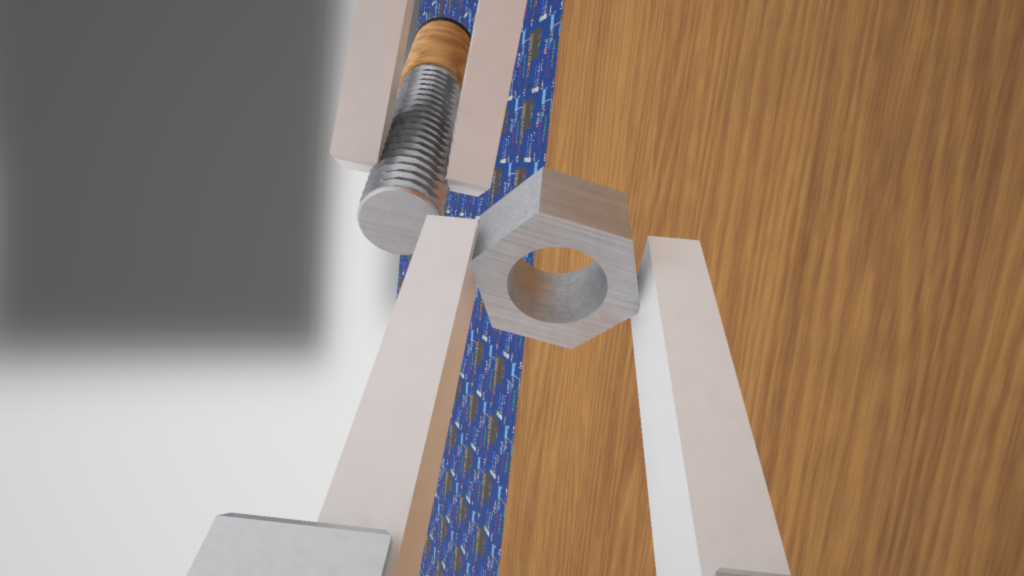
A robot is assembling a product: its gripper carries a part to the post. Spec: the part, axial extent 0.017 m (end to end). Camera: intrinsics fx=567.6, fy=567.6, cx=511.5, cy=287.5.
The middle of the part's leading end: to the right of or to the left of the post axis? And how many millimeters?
36.0 mm right
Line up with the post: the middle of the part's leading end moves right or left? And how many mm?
36.0 mm left
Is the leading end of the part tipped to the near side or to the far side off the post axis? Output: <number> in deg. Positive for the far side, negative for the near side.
2
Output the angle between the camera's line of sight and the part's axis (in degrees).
36
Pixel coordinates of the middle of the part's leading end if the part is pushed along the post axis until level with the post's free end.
[558, 233]
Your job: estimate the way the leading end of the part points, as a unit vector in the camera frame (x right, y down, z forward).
[0.09, -0.65, 0.75]
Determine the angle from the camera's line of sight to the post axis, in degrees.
39
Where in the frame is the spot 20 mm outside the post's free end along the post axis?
[384, 284]
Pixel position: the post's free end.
[399, 224]
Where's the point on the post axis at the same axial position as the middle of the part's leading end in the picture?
[398, 228]
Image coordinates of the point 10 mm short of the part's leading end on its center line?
[557, 265]
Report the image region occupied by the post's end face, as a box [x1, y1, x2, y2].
[359, 190, 439, 254]
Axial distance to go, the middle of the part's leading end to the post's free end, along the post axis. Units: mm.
1.7 mm
